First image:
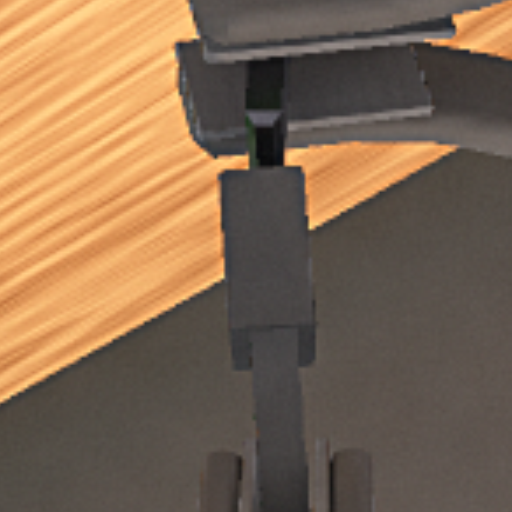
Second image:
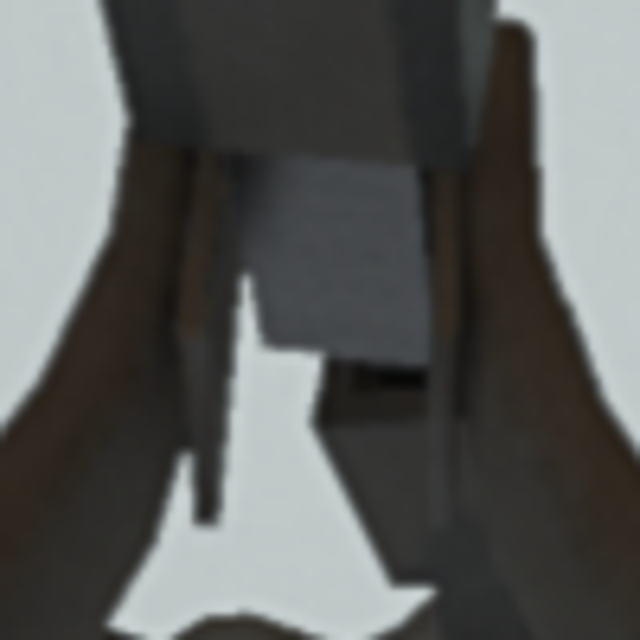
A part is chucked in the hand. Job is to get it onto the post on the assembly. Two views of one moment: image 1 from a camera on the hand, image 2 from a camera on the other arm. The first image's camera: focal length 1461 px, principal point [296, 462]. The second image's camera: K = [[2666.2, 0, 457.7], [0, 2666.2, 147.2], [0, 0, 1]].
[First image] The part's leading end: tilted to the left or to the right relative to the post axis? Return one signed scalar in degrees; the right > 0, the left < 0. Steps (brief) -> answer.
Leading end at [262, 196]
30 mm back along its center line: [283, 479]
If it were straight, that would be at [247, 455]
The difference has a component of 37.5 px to the right
At about 10.29 px/mm, that's 37.5 / 10.29 = 3.6 mm
Its rear end leans asin(3.6 / 30) = 7° that way, so its leading end points to the left
Answer: -7

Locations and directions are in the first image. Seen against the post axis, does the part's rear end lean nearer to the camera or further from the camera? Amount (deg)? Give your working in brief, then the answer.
If it were straight, the part would be seen about 54° from end-on
It's seen about 67° from end-on
Its rear end leans 67 - 54 = 13° further from the camera, so its leading end points nearer to the camera
Answer: 13° further

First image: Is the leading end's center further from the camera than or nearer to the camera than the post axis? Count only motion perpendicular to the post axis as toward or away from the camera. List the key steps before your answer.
The first image: leading end at [262, 196], post at [265, 150]
The second image: leading end at [439, 359], post at [353, 338]
Let g be the gap along the axis, d the offset away from the first image's camera, and s the offset to the right in the first image
s ≈ -0.1 mm
In the first image it looks 4.6 mm out along the axis: 0.79 g + 0.62 d = 4.6
In the second image it looks 4.7 mm across the axis (right is positive): 0.98 d - 0.2 s = 4.7
Solving: g = 2.1 mm, d = 4.8 mm
Answer: further
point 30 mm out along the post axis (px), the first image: [251, 412]
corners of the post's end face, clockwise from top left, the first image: [254, 124], [272, 125], [275, 175], [258, 174]
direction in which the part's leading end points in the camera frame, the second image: [-0.26, -0.67, -0.70]
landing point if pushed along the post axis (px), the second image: [437, 340]
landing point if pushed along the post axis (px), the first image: [262, 179]

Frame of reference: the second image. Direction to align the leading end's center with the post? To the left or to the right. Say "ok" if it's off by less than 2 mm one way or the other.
left

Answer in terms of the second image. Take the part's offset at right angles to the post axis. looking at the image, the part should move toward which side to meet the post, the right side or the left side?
the left side
